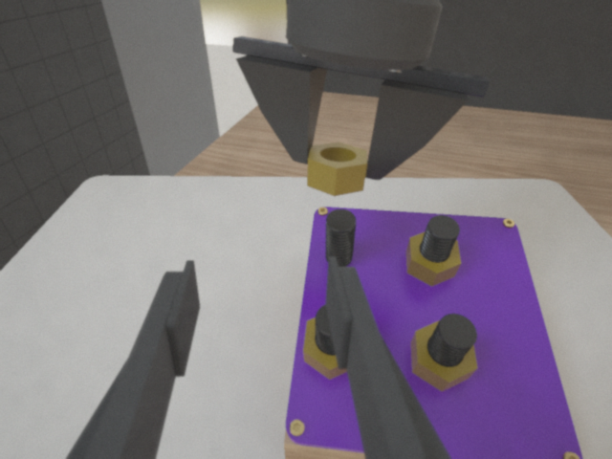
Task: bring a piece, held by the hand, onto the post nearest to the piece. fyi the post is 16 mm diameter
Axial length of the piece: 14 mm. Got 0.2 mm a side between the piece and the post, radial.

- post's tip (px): (341,219)
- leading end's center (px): (335,181)
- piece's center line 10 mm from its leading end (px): (337,161)
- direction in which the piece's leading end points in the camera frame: [-0.04, 0.83, 0.56]
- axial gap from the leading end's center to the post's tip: 24 mm
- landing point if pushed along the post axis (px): (334,214)
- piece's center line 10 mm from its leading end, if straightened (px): (336,165)
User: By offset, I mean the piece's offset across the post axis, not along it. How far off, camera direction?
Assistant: 3 mm too far from the camera.
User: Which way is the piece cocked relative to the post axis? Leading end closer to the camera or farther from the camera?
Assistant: closer
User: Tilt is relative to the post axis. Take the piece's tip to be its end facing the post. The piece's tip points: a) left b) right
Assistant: a
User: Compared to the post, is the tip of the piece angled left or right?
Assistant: Left.
